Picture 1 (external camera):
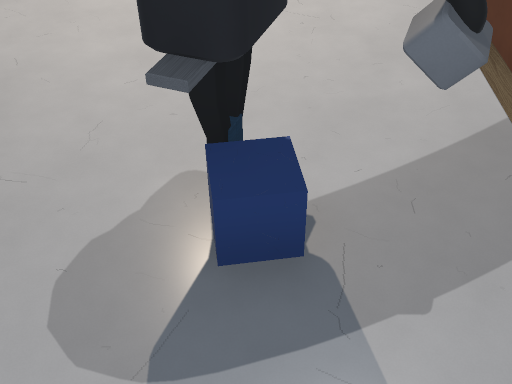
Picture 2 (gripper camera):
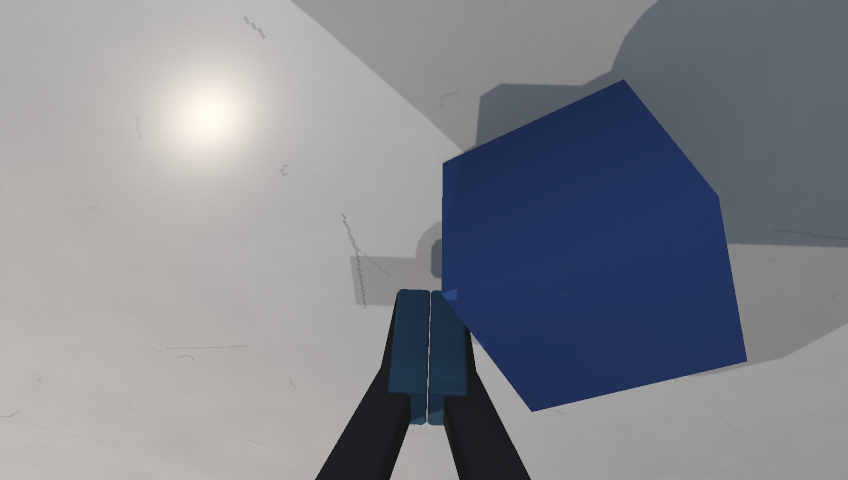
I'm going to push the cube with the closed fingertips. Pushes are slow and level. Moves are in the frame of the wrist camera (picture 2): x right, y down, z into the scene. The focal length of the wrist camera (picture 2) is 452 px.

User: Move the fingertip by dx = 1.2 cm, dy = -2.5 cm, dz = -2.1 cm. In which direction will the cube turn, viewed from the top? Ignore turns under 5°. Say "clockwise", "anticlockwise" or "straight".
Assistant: clockwise

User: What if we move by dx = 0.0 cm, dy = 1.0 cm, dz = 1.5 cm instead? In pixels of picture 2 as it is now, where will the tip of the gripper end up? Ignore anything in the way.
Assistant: (429, 331)
